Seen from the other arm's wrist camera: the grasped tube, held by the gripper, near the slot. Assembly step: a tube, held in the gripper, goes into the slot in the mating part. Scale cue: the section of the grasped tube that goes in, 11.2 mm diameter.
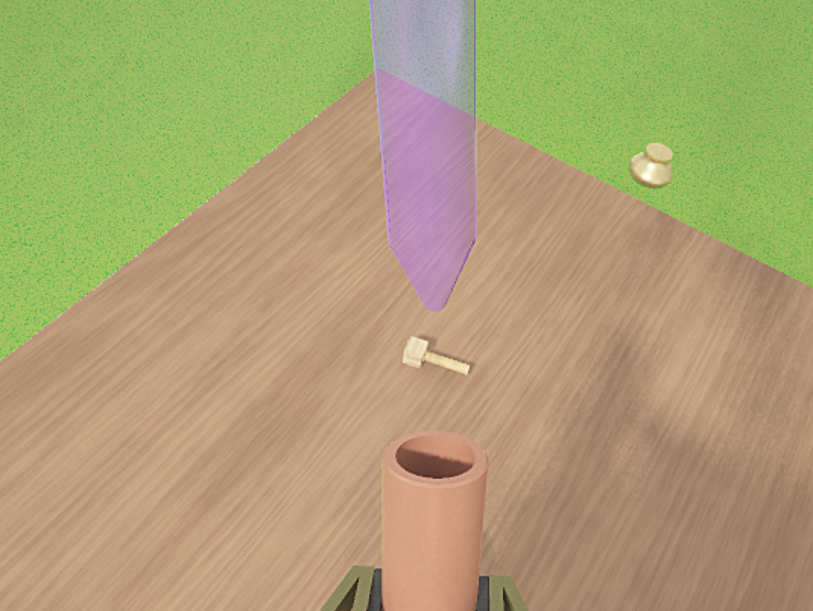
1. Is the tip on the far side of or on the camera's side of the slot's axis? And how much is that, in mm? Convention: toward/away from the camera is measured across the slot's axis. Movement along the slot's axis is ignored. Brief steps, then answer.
Tip at (435, 305), slot at (435, 456)
Gap along the axis ≈ 24.9 mm
Pushed straight in, it lands at (429, 460)
Its miss has a component of 4.4 px towards the camera
Scale that way ≈ 3.52 px/mm
Offset = 4.4 / 3.52 = 1.2 mm
Answer: 1.2 mm to the camera's side
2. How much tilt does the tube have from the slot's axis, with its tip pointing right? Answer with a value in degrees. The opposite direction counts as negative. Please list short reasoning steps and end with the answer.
Tip at (435, 305)
30 mm back along its center line: (425, 72)
If it were straight, that would be at (444, 61)
The difference has a component of 17.6 px left
At about 8.83 px/mm, that's 17.6 / 8.83 = 2.0 mm
Its tail end leans asin(2.0 / 30) = 4° that way, so its tip points right
Answer: 4
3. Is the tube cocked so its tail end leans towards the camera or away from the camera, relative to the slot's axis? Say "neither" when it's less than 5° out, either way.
Towards
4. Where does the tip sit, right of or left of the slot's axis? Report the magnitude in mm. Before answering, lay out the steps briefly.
Tip at (435, 305), slot at (435, 456)
Gap along the axis ≈ 24.9 mm
Pushed straight in, it lands at (429, 460)
Its miss has a component of 6.3 px left
Scale that way ≈ 6.56 px/mm
Offset = 6.3 / 6.56 = 1.0 mm
Answer: 1.0 mm left
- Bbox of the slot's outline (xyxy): [395, 435, 475, 478]
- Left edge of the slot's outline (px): (395, 454)
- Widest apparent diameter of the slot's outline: 80 px
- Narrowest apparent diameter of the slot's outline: 43 px
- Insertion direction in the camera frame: [-0.04, 0.85, 0.53]
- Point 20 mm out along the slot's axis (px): (440, 335)
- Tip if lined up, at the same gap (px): (442, 302)
